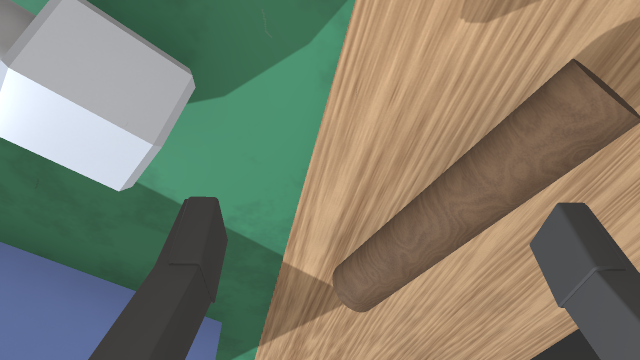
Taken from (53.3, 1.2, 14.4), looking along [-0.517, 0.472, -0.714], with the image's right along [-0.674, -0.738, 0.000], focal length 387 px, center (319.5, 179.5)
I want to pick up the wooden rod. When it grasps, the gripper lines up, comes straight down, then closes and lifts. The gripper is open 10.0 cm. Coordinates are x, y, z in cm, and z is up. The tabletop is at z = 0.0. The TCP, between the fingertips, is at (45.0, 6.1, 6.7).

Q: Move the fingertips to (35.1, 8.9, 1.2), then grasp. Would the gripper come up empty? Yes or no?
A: No

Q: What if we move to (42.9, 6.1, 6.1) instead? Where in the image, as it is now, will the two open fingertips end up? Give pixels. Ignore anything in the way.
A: (273, 234) and (556, 238)

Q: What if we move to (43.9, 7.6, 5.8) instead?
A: (222, 234) and (498, 238)

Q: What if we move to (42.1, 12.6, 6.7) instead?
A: (181, 317) and (413, 319)

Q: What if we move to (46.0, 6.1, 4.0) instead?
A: (212, 145) and (498, 150)

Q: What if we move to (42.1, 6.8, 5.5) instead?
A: (277, 238) and (538, 242)

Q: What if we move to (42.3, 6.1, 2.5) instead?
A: (290, 172) and (524, 176)
